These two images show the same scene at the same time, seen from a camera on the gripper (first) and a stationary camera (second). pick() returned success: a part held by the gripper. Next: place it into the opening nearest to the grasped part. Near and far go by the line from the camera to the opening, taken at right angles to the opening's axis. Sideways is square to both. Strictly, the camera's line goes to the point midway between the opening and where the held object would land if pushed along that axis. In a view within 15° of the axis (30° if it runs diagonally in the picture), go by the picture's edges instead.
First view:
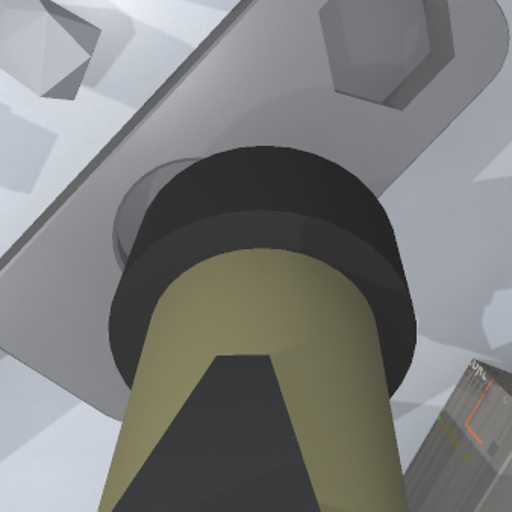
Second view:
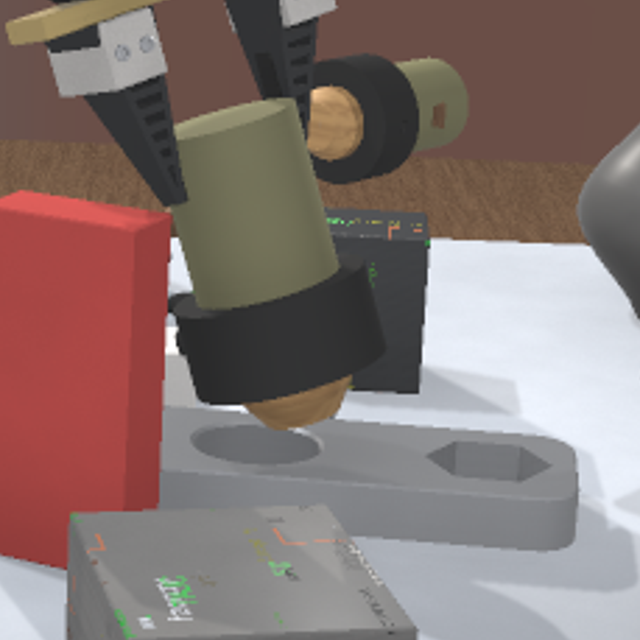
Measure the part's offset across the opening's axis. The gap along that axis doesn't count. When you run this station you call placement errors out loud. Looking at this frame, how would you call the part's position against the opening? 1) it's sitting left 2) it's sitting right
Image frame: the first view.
2
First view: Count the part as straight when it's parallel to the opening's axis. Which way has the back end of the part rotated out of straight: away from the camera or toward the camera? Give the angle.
Away from the camera, 5°
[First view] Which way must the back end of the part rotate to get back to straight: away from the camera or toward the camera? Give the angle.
Toward the camera, 5°
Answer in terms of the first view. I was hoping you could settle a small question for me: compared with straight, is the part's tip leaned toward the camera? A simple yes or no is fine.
Yes
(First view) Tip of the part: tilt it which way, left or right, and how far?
18° to the left
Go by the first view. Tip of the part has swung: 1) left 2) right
2
